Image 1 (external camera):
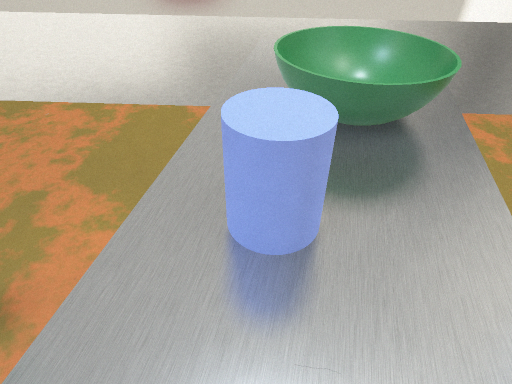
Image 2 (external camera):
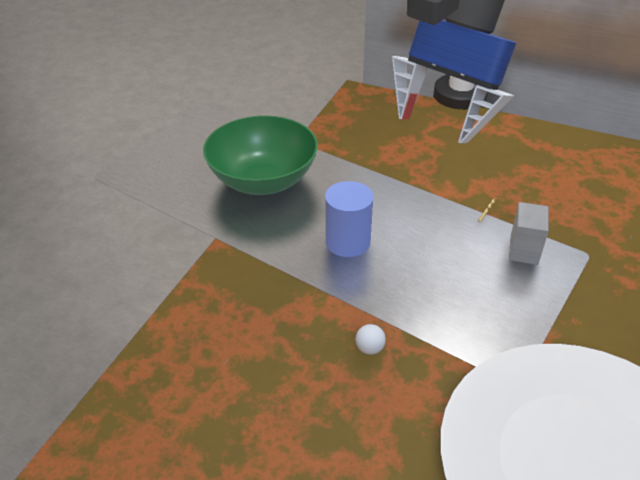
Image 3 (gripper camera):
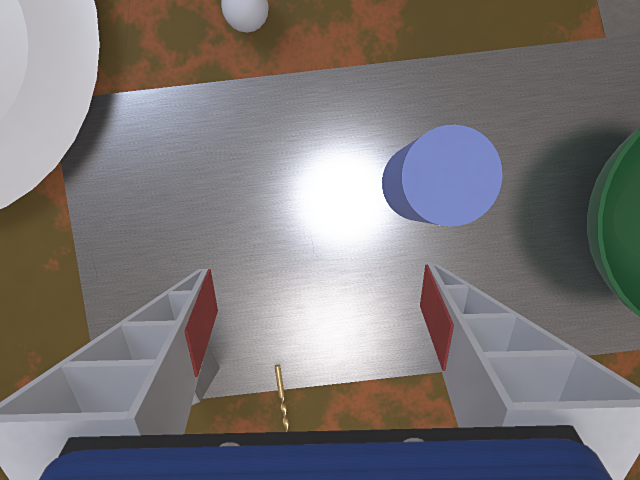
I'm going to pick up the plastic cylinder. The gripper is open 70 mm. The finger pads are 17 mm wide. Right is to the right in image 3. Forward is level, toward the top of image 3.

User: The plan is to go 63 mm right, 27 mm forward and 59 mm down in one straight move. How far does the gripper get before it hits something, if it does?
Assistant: All the way
